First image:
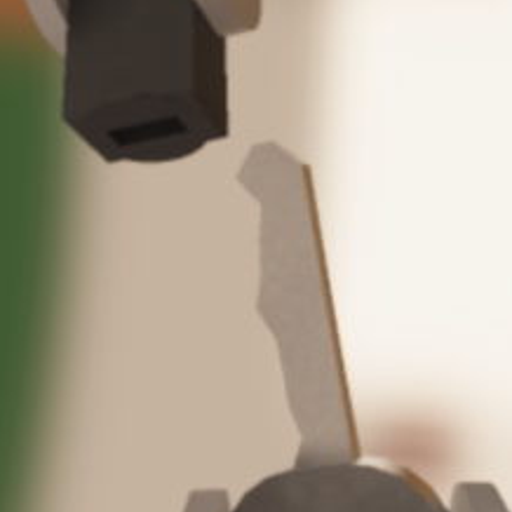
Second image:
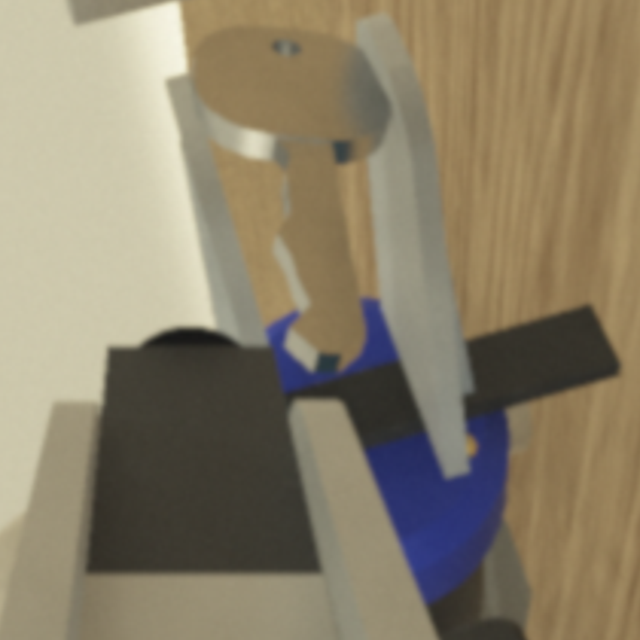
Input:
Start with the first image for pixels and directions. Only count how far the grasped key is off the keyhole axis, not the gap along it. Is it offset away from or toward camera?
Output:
Toward

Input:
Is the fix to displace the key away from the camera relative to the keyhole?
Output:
Yes

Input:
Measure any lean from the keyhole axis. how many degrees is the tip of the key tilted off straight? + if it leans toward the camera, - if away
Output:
+20°

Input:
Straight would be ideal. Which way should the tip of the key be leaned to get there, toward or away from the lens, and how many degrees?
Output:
Away from the lens, 20°

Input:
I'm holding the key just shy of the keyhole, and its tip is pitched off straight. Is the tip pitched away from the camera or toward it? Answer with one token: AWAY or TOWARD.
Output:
TOWARD

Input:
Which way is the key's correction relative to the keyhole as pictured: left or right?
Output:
Left

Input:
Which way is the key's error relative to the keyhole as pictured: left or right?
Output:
Right

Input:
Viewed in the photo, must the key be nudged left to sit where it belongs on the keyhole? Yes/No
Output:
Yes

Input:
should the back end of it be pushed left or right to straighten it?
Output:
left
